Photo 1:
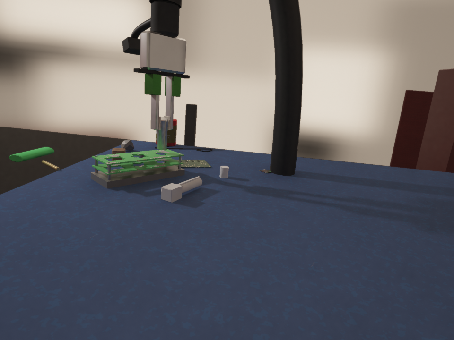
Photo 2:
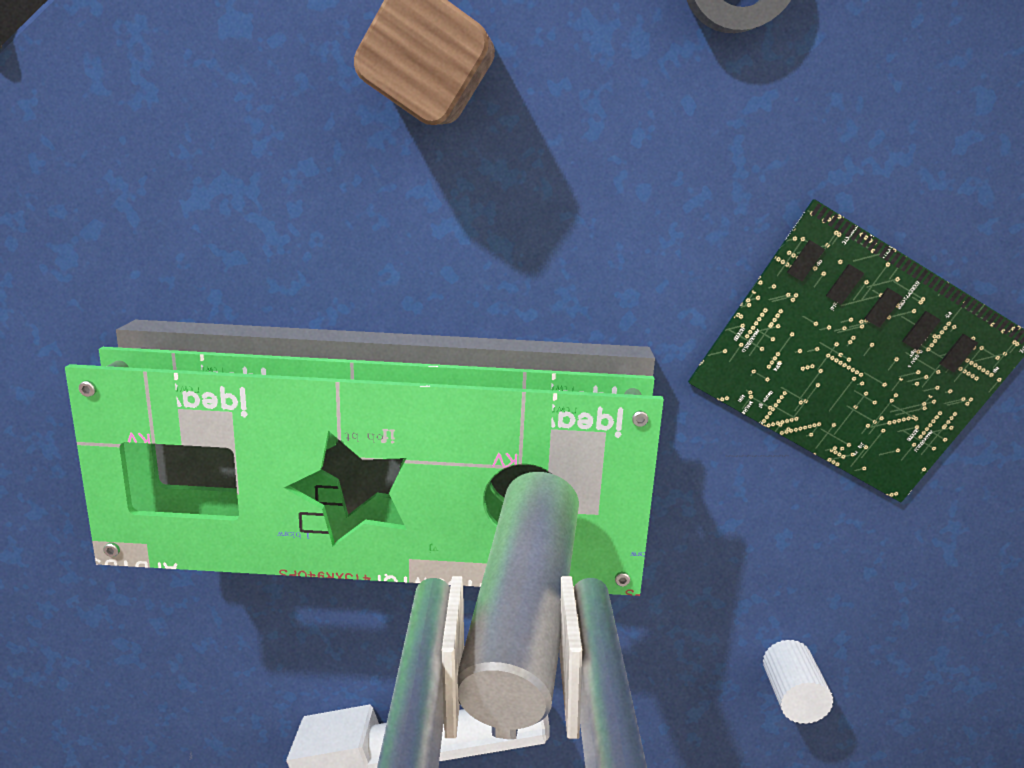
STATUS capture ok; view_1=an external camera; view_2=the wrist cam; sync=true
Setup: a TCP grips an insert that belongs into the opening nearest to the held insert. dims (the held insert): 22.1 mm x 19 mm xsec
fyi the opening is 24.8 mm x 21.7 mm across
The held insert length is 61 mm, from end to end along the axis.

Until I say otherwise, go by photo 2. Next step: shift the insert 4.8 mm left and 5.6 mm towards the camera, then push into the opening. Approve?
No. That move goes the wrong way. Tilt the insert's tail end 8° right and 11° towards the camera, pivoting on its tip. Twist it 3° clockwise, as seen from its tail end. Move the insert 4.8 mm left and 5.6 mm away from the camera. Then push it straight in.
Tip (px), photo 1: [161, 148]
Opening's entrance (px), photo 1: [161, 153]
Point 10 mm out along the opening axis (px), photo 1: [161, 148]
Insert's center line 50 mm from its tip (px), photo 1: [162, 124]
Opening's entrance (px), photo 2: [524, 501]
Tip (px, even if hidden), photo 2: [542, 499]
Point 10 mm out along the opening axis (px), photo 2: [523, 519]
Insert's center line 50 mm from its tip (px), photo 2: [510, 655]
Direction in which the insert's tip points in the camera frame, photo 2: [0.16, -0.50, 0.85]
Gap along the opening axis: 9.1 mm
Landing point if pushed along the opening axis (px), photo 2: [542, 483]
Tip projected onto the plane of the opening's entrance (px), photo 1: [161, 152]
